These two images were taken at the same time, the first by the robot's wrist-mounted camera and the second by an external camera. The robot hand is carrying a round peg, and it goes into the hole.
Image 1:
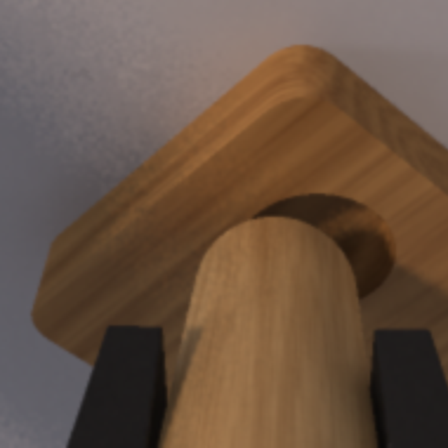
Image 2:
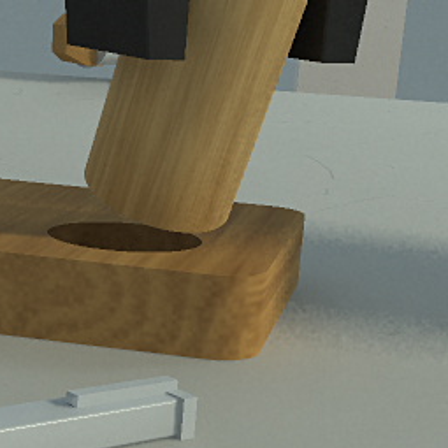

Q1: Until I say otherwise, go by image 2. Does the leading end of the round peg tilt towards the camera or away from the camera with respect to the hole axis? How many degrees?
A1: away, 17°

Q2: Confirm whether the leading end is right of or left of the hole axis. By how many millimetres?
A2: right, 4 mm

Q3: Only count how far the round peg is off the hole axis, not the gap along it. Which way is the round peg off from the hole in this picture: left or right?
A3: right

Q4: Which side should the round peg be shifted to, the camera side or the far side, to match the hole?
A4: The camera side, 4 mm.

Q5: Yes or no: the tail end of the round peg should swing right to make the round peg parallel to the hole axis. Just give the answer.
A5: no

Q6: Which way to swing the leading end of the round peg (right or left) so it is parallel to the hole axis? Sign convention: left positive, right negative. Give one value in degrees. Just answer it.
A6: -13

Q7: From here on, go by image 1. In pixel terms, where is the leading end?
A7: x=275, y=295

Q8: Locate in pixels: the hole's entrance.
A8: x=316, y=253

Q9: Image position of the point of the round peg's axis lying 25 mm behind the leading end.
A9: x=270, y=415

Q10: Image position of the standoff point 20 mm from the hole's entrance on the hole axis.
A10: x=323, y=382

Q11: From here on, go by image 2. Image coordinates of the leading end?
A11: x=156, y=192

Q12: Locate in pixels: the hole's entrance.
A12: x=124, y=236

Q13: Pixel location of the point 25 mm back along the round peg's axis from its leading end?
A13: x=208, y=38

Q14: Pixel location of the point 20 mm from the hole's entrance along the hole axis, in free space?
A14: x=134, y=100

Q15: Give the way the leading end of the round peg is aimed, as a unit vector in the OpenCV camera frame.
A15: [-0.27, 0.76, 0.59]

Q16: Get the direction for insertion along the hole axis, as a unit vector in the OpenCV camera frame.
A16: [-0.06, 0.94, 0.33]

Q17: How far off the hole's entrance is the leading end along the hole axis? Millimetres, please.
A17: 6 mm

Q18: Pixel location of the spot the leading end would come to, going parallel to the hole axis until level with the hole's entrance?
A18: x=153, y=233

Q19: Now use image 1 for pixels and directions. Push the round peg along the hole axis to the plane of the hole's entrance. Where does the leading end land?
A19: x=275, y=259

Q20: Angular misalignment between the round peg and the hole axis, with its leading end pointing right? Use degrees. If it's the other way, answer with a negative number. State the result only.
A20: 1
